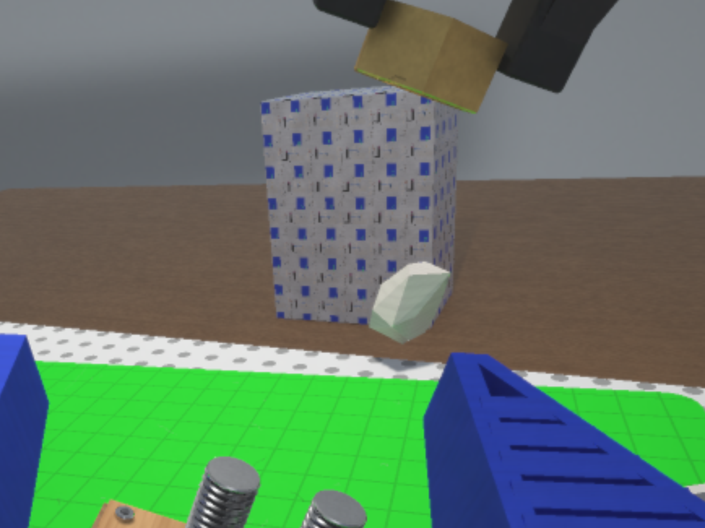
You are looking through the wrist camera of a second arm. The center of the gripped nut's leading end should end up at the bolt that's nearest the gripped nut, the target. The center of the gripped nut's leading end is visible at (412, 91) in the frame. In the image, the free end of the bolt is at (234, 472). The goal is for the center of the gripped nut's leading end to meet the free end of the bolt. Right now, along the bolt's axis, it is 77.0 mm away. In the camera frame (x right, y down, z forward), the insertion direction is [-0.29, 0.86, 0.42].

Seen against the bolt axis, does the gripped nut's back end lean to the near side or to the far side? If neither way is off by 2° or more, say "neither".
neither

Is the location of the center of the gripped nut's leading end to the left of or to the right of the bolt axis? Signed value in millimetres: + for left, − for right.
-5.9
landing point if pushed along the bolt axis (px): (262, 479)
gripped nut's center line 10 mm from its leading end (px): (439, 24)

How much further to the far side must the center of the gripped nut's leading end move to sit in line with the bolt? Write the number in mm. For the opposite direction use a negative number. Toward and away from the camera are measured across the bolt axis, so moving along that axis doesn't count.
-1.5

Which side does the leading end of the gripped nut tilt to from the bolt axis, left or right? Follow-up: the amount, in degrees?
1° left
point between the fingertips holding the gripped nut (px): (432, 47)
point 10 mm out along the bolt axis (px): (248, 432)
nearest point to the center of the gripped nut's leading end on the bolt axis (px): (376, 79)
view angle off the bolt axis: 57°
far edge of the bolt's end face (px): (240, 458)
